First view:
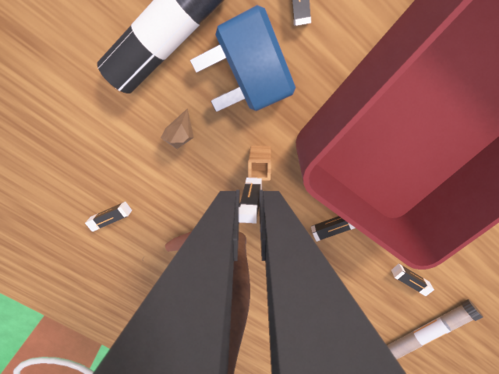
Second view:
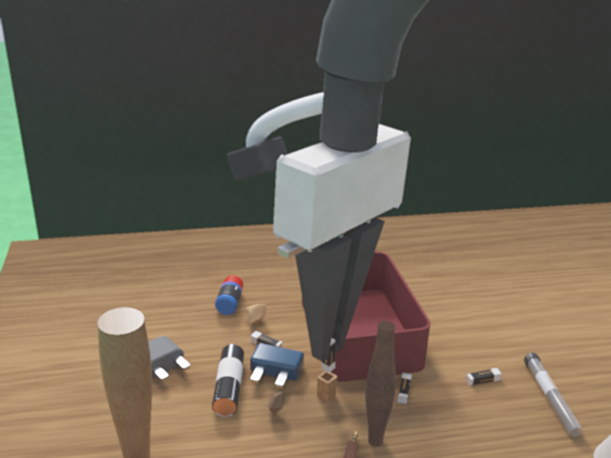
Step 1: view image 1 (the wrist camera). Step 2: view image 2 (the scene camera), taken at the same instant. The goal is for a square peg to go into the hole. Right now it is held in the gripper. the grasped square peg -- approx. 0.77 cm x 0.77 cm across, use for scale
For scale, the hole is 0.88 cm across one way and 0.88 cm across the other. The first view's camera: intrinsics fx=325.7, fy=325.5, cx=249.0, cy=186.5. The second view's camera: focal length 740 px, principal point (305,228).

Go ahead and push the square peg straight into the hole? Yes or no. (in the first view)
No. Tilt the square peg's rear end 3.2° right, pivoting on its tip. Move the square peg 2 mm right and 3 mm toward the camera. Then guide it straight in.
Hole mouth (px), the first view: (259,170)
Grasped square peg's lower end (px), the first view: (254,184)
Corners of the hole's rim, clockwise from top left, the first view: (251,162), (267,162), (267,177), (251,177)
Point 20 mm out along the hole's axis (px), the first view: (258,187)
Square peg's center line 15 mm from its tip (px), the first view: (251,198)
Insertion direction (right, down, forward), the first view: [0.05, -0.47, 0.88]
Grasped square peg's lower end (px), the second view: (328,368)
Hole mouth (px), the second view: (327,376)
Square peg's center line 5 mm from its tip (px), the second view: (328,363)
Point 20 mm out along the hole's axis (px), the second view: (328,357)
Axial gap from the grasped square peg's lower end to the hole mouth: 12 mm
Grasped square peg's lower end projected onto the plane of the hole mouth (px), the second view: (327,379)
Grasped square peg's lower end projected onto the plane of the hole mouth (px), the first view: (254,174)
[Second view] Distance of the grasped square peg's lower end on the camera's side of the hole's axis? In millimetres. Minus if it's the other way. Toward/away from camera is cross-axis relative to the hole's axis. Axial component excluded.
+4
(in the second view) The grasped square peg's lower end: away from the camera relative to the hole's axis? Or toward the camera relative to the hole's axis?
Toward
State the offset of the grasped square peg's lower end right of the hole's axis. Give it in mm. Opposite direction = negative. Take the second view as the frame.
+1
